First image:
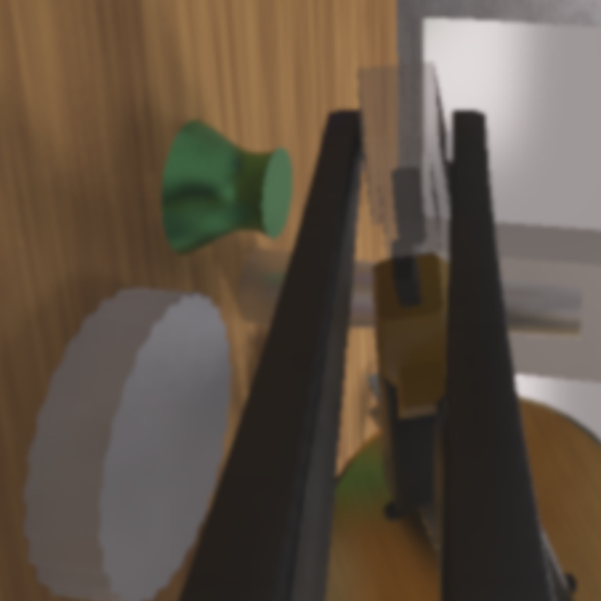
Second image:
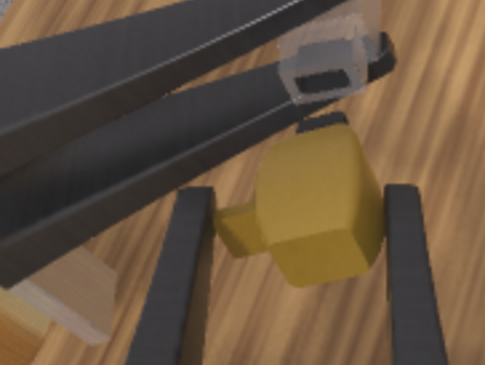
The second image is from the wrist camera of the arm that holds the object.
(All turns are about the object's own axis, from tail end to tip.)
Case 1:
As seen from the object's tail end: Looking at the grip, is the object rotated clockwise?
no
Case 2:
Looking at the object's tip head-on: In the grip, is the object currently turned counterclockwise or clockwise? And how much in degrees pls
clockwise, 18°
